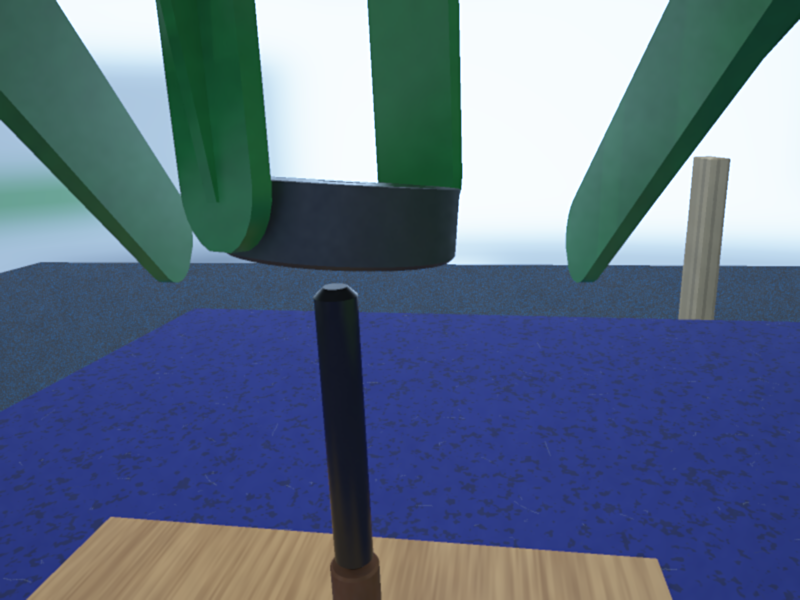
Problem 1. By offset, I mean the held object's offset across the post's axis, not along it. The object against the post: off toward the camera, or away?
toward the camera
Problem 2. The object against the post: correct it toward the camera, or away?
away
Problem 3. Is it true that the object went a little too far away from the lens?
No
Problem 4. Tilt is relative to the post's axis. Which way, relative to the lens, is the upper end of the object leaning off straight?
Away from the lens
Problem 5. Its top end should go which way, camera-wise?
Toward the camera.
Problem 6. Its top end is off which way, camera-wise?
Away from the camera.
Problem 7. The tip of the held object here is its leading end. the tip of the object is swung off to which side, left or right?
left
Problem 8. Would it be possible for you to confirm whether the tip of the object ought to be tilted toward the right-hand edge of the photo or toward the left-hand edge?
It ought to be tilted toward the right-hand edge.
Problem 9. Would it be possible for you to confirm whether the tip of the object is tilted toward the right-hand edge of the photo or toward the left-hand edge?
It is tilted toward the left-hand edge.
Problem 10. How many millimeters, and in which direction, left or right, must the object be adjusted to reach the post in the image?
1.5 mm, left
